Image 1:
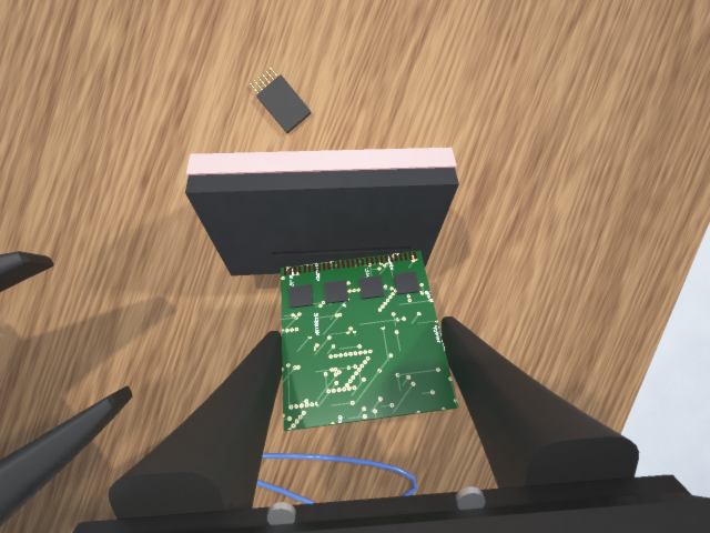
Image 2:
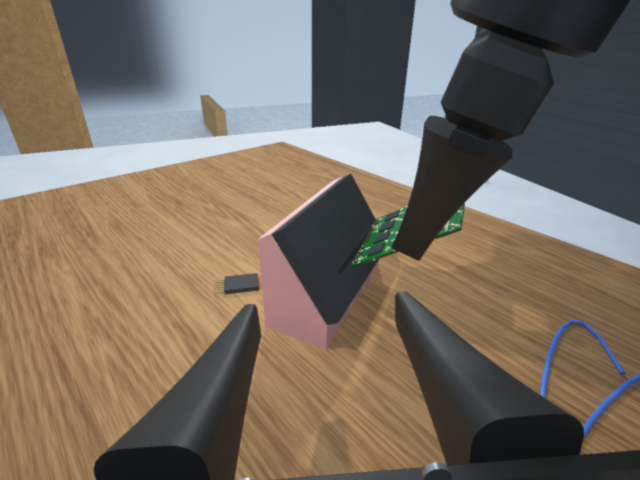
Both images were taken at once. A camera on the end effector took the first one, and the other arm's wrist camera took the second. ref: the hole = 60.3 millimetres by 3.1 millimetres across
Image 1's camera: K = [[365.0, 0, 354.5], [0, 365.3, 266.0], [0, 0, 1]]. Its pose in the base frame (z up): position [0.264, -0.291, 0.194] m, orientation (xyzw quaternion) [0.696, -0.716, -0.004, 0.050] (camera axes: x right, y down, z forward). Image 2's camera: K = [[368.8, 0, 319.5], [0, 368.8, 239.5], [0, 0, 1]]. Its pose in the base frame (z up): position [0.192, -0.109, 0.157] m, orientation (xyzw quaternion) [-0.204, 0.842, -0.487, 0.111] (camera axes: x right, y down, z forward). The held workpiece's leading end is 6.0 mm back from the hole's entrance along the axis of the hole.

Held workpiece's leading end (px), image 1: [350, 259]
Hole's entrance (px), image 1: [343, 251]
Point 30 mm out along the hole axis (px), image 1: [348, 316]
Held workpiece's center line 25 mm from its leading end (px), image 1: [358, 315]
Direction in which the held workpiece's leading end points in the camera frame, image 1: [-0.12, -0.86, 0.49]
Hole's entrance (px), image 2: [358, 248]
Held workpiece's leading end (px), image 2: [365, 240]
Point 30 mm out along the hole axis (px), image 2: [400, 234]
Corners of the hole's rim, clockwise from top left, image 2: [372, 226], [374, 230], [340, 275], [337, 271]
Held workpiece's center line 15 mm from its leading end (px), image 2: [386, 232]
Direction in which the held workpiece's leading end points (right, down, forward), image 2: [-0.77, 0.32, 0.56]
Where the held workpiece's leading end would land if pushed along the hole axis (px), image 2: [357, 243]
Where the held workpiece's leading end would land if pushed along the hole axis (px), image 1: [349, 247]
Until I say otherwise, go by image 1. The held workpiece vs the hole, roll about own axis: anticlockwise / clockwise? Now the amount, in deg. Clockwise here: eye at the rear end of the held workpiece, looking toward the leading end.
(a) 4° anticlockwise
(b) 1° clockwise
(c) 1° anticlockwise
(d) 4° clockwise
a
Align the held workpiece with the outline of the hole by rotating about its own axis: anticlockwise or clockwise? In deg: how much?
4° clockwise
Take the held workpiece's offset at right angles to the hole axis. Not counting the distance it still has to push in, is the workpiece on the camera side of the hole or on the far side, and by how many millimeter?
On the camera side, 2.4 mm.
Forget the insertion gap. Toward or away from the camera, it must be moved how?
Away from the camera
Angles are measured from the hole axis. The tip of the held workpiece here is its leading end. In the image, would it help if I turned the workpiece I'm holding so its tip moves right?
Yes
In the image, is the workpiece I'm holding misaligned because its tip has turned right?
No
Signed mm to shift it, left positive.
2.7 mm
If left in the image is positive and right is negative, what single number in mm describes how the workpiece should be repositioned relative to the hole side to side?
+2.7 mm
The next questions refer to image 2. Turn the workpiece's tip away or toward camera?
away
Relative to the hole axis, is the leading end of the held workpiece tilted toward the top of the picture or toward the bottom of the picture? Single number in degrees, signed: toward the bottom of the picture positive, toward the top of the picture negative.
1
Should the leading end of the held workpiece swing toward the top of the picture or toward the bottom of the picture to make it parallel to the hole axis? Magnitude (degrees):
1° up
